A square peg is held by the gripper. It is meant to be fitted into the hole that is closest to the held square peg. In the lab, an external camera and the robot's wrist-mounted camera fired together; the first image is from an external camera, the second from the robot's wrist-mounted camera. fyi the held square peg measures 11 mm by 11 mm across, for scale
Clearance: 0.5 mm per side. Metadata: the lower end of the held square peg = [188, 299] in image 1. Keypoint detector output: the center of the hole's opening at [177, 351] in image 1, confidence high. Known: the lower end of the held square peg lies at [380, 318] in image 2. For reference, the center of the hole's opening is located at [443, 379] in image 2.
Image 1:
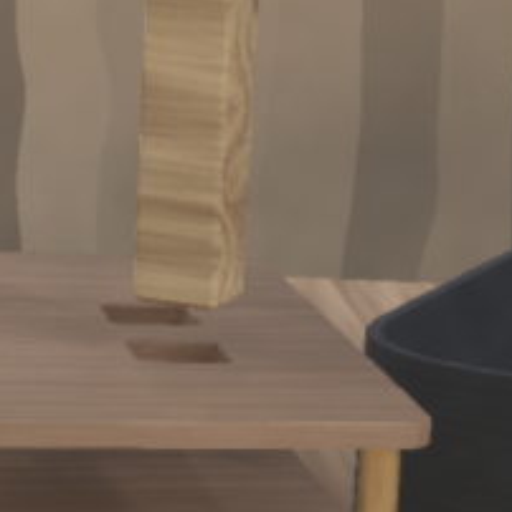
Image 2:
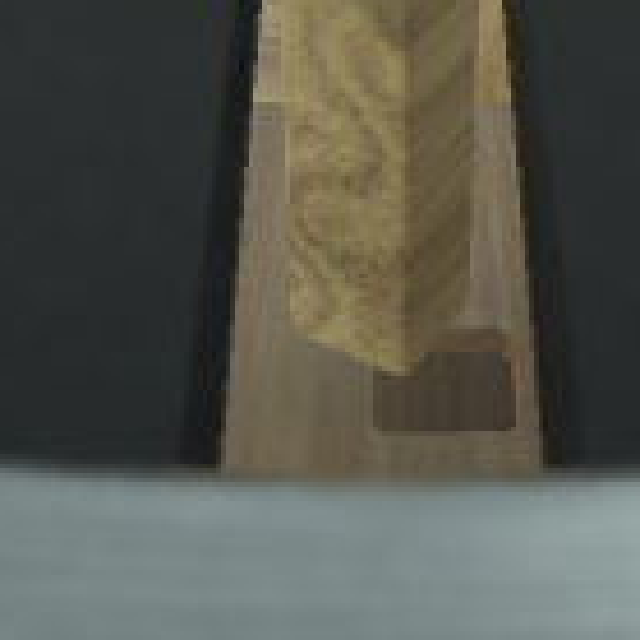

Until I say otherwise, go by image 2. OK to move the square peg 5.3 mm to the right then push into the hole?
Not yet. Twist the square peg 30.7 deg anticlockwise, as seen from its upper end. Then make that move, and push it straight in.

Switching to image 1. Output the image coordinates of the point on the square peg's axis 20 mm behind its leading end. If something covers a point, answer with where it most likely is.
[195, 140]

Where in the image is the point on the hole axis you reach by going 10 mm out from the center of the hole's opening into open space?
[181, 275]

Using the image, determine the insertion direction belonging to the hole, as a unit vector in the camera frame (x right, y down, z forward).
[-0.09, 0.95, 0.31]

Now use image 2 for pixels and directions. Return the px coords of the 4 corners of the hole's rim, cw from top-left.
[372, 330], [511, 328], [519, 429], [372, 431]

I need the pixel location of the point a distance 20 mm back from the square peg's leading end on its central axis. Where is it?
[380, 146]

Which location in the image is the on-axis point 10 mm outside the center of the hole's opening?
[446, 302]

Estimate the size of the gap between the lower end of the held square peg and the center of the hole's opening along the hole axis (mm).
8.0

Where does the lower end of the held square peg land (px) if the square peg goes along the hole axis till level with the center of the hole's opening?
[380, 379]

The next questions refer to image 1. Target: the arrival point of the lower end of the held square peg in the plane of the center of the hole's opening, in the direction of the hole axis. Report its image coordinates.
[185, 361]

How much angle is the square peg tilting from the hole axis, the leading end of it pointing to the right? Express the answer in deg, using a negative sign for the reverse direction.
0.0
